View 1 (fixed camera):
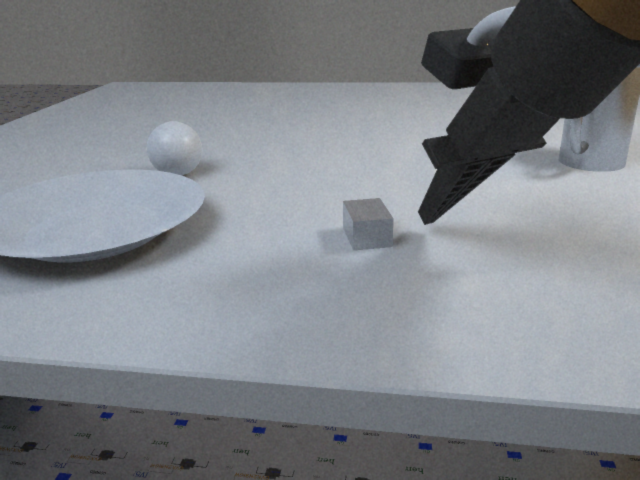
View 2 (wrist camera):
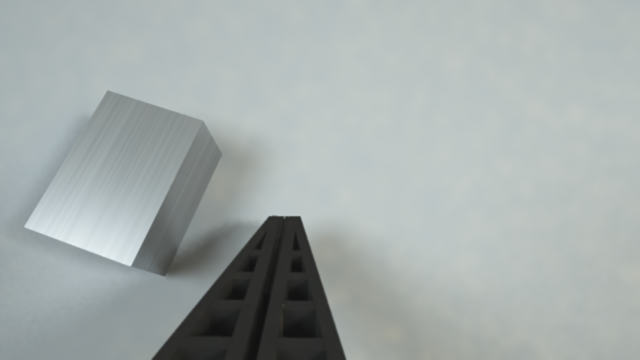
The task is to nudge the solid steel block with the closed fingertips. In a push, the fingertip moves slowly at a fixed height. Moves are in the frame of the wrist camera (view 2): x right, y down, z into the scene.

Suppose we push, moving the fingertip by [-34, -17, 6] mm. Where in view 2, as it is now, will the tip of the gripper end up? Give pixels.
[176, 176]

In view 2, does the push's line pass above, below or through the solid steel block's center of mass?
Above it

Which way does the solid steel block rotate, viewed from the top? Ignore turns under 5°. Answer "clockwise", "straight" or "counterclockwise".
counterclockwise
